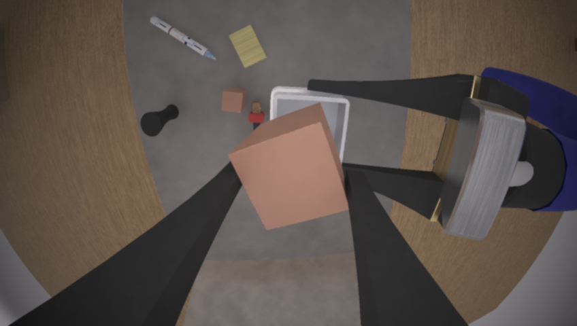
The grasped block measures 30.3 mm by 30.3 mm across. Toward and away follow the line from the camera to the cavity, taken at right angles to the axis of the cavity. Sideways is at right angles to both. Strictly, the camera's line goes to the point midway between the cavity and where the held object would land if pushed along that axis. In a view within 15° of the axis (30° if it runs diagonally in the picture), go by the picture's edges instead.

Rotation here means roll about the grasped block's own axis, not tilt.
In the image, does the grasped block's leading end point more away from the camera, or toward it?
away
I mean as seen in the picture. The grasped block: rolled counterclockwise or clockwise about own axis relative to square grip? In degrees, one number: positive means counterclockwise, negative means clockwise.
25.2
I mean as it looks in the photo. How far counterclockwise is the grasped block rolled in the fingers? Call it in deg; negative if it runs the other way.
25.2
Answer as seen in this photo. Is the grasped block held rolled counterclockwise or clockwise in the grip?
counterclockwise
